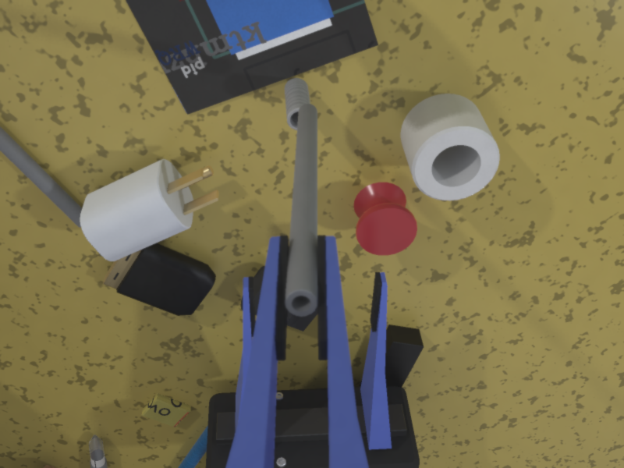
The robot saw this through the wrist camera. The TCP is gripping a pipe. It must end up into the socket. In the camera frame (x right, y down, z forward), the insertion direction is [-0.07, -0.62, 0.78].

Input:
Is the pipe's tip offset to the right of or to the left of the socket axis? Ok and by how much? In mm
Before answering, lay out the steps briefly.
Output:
Leading end at (307, 112), socket at (299, 119)
Gap along the axis ≈ 7.2 mm
Pushed straight in, it lands at (306, 103)
Its miss has a component of 8.9 px to the right
Scale that way ≈ 2.55 px/mm
Offset = 8.9 / 2.55 = 3.5 mm
Final answer: right, 3.5 mm
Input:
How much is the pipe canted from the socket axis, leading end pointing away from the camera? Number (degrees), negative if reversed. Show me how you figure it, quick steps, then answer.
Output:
If it were straight, the pipe would be seen about 29° from end-on
It's seen about 19° from end-on
Its back end leans 29 - 19 = 10° nearer to the camera, so its leading end points further from the camera
Final answer: +10
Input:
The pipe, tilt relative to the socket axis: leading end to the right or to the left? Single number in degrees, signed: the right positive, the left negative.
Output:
+3
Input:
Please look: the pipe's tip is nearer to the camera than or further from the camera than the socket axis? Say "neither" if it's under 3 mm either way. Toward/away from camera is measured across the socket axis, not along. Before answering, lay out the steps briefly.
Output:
Leading end at (307, 112), socket at (299, 119)
Gap along the axis ≈ 7.2 mm
Pushed straight in, it lands at (306, 103)
Its miss has a component of 15.3 px nearer to the camera
Scale that way ≈ 2.27 px/mm
Offset = 15.3 / 2.27 = 6.7 mm
Final answer: nearer
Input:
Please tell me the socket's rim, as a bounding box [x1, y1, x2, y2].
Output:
[290, 111, 309, 128]
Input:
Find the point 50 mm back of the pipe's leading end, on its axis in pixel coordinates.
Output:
(306, 165)
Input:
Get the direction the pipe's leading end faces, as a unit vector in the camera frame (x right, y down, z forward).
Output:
[0.01, -0.49, 0.87]
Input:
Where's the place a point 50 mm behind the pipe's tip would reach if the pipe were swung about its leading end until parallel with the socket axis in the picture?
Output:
(317, 188)
